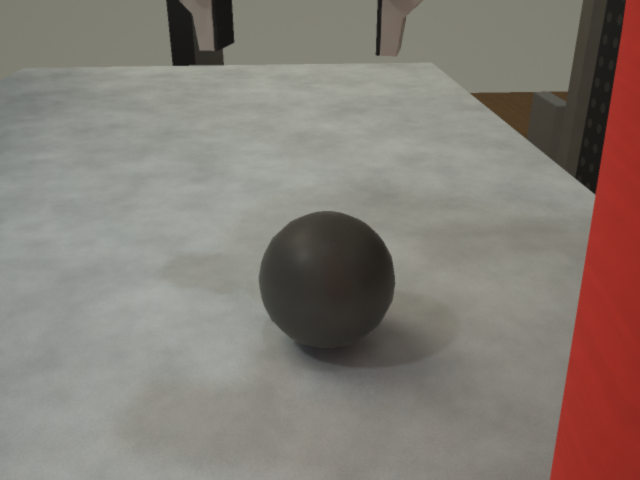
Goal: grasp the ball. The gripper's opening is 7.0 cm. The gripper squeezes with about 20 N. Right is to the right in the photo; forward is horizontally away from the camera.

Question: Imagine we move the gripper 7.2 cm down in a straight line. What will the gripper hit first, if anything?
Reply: Nothing
